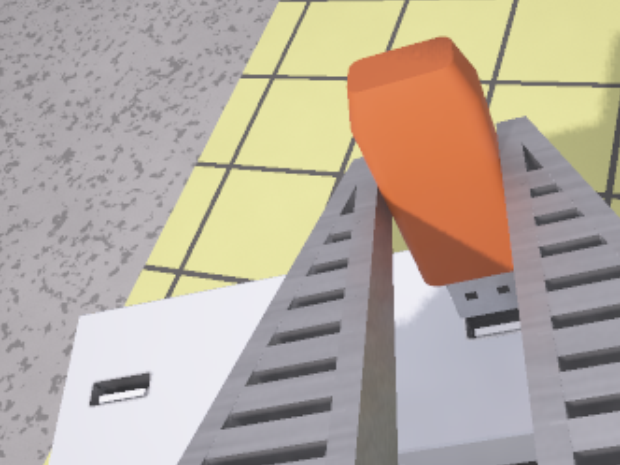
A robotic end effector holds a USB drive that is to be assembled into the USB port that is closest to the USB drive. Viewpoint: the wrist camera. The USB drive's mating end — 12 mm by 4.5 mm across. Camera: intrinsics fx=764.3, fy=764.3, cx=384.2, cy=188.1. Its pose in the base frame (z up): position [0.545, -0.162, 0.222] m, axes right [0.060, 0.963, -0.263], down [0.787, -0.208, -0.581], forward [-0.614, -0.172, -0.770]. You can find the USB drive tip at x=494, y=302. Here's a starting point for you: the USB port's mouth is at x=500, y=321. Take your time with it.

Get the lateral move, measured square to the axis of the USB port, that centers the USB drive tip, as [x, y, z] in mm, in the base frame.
[-0.1, 0.0, 0.0]
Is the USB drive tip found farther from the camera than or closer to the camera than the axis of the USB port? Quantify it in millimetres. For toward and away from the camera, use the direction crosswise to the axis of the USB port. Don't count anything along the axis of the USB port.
0.1 mm closer
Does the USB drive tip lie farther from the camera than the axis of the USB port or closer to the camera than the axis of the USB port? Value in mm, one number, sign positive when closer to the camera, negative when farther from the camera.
+0.1
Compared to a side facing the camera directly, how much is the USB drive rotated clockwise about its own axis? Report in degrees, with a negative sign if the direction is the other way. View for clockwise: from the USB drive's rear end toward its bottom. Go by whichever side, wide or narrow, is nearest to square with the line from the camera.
+12
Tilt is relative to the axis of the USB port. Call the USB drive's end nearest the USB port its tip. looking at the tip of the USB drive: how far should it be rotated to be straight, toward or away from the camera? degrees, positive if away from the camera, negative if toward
+9°
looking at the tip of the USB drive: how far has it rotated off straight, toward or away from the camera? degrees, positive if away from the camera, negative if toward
-9°
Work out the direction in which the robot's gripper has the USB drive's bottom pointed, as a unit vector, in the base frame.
[0.16, 0.06, -0.99]
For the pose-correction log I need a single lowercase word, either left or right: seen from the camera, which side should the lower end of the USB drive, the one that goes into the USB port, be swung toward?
left
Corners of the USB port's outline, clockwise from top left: x=464, y=315, x=533, y=302, x=538, y=327, x=467, y=339
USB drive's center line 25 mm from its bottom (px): x=454, y=202
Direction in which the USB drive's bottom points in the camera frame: [0.33, 0.68, 0.65]
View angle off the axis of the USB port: 27°
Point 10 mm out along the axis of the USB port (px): x=491, y=294
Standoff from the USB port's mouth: 7.2 mm
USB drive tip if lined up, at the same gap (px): x=494, y=301
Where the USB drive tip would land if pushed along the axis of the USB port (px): x=500, y=321
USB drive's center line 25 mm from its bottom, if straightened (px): x=467, y=221
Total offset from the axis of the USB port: 0.1 mm
